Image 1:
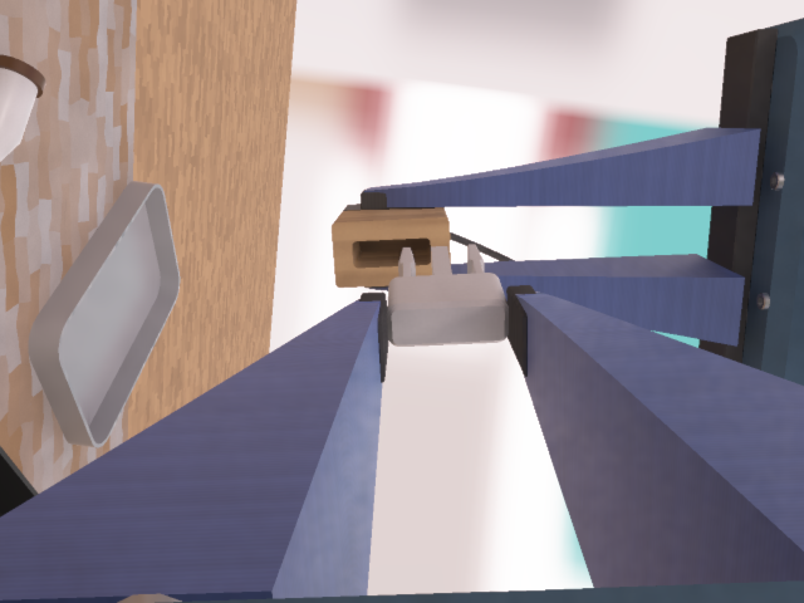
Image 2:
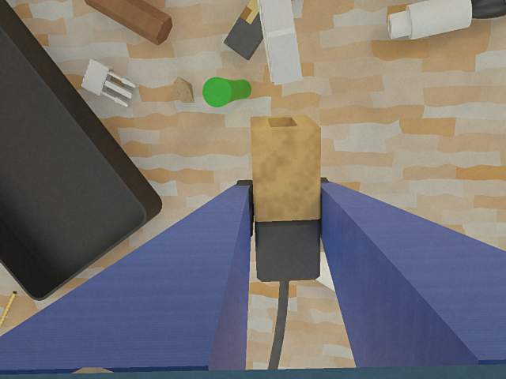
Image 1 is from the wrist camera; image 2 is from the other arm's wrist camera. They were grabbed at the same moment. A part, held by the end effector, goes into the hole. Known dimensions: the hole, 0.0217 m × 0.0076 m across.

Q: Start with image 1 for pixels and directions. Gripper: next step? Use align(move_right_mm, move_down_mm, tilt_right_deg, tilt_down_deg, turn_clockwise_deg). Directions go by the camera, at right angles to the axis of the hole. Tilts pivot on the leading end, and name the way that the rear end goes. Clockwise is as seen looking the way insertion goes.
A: align(-12.8, 1.0, 0, -8, 0)
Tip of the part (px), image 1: (439, 258)
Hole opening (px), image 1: (391, 253)
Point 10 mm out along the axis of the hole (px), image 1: (390, 260)
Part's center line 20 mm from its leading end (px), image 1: (443, 286)
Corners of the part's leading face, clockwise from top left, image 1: (402, 247), (475, 244), (476, 268), (403, 272)
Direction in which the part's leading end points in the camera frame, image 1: [0.01, -0.39, 0.92]
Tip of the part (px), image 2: (285, 81)
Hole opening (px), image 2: (281, 121)
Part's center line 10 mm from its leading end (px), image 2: (279, 41)
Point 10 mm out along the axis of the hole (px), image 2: (280, 87)
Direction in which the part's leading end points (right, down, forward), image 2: [0.18, 0.95, 0.27]
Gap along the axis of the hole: 1.20 cm
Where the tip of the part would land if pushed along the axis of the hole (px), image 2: (286, 127)
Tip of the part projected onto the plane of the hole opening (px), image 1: (437, 249)
